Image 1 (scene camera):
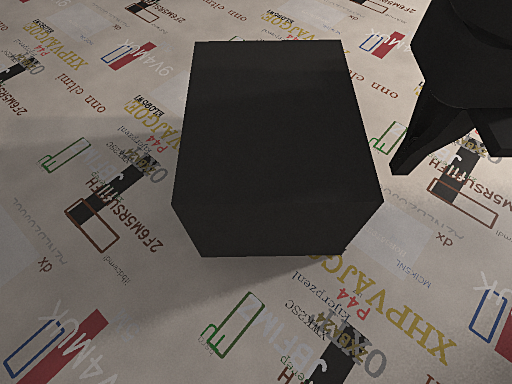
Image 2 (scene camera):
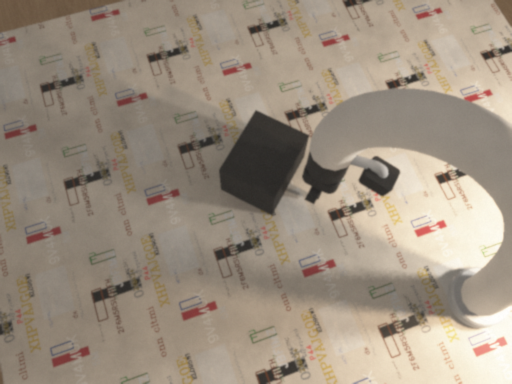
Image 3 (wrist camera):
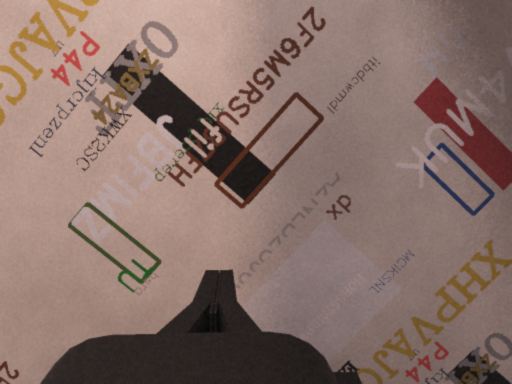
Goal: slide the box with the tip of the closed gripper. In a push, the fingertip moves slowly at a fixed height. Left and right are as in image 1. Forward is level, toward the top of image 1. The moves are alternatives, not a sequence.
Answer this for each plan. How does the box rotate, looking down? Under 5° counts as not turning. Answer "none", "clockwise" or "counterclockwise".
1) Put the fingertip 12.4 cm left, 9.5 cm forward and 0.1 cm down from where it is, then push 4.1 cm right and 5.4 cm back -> clockwise
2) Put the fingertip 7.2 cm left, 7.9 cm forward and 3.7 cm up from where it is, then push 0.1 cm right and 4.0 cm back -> clockwise
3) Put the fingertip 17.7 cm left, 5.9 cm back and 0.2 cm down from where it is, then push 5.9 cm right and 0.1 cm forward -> counterclockwise
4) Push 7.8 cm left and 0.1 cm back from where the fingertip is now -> none
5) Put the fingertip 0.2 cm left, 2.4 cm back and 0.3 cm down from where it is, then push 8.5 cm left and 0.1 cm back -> clockwise
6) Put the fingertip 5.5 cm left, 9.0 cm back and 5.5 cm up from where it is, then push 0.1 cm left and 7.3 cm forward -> counterclockwise
